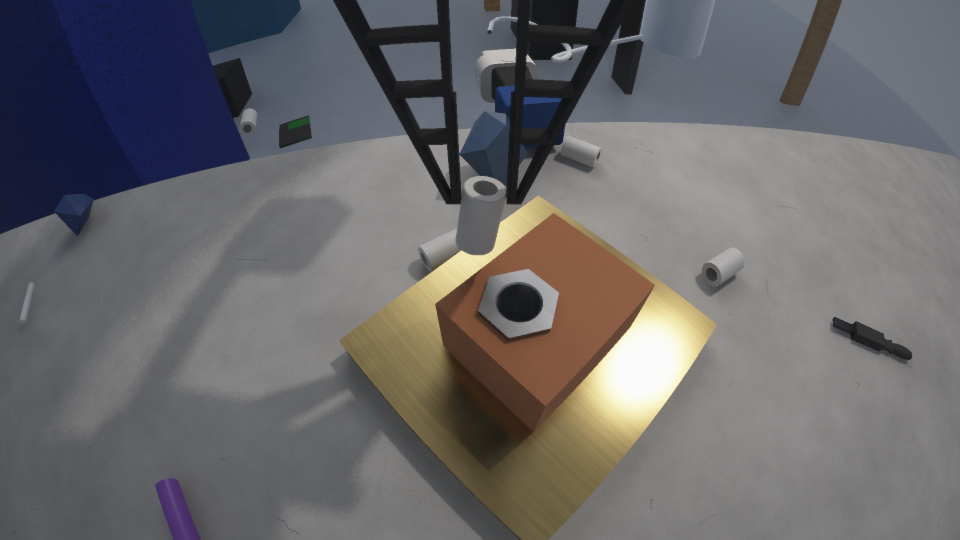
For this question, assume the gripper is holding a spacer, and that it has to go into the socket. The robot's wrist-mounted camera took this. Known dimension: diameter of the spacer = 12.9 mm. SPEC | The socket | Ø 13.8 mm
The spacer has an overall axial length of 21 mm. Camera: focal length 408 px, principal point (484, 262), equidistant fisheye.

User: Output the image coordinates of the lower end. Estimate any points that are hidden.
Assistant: (475, 241)

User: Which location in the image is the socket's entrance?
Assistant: (519, 301)

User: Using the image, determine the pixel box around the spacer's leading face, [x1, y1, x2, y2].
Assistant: [455, 228, 494, 255]

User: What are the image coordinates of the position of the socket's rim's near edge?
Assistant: (519, 321)

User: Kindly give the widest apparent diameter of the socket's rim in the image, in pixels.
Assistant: 45 px

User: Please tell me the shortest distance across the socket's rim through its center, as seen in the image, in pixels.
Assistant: 37 px

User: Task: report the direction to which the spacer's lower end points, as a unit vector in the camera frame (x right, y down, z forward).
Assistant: [-0.15, 0.68, 0.71]

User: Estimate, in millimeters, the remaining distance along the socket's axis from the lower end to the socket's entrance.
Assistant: 6.4 mm

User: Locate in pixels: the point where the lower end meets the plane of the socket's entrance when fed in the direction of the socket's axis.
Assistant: (475, 253)

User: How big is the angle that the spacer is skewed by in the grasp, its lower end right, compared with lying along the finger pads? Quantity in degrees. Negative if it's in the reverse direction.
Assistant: -8.7

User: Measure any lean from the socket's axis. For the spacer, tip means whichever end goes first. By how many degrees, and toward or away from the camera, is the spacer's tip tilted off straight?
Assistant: 6.5 degrees, toward the camera.

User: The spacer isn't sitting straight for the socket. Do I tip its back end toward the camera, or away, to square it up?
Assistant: Toward

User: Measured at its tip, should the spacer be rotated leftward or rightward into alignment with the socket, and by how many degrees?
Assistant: Rightward, 8.4°

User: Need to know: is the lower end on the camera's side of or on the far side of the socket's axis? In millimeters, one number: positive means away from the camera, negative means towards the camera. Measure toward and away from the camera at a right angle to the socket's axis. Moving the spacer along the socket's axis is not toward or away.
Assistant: 18.2
